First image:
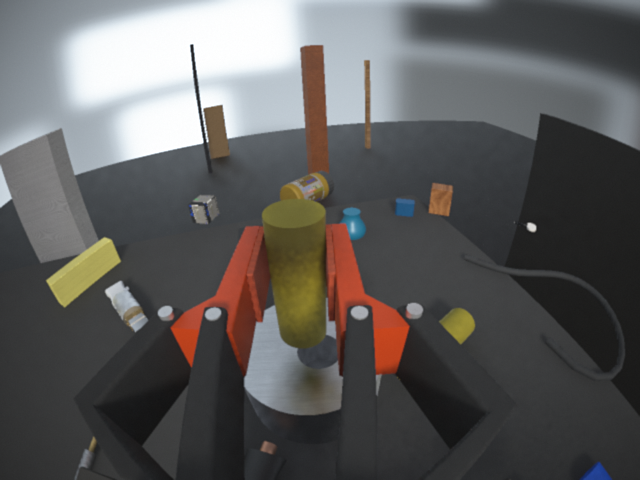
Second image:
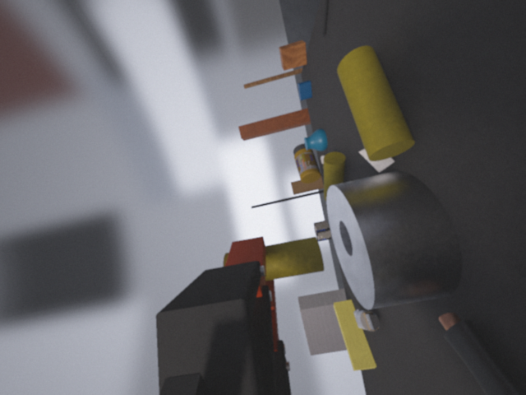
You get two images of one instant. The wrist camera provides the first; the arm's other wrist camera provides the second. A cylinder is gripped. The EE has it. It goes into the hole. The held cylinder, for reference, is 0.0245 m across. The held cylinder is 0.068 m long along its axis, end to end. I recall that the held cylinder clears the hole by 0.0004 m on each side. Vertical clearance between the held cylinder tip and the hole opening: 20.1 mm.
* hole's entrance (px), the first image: [319, 350]
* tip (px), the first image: [303, 330]
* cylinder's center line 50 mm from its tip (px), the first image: [296, 250]
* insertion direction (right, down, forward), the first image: [0.05, 0.85, 0.53]
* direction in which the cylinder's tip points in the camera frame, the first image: [0.02, 0.84, 0.54]
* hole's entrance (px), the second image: [345, 238]
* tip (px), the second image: [319, 253]
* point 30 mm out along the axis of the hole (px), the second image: [303, 246]
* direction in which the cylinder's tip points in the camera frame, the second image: [0.98, -0.20, -0.08]
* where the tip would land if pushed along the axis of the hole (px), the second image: [347, 247]
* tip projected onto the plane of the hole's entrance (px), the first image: [306, 352]

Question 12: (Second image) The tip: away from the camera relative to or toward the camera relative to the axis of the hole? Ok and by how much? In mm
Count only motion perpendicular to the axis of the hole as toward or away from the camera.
away, 3.4 mm
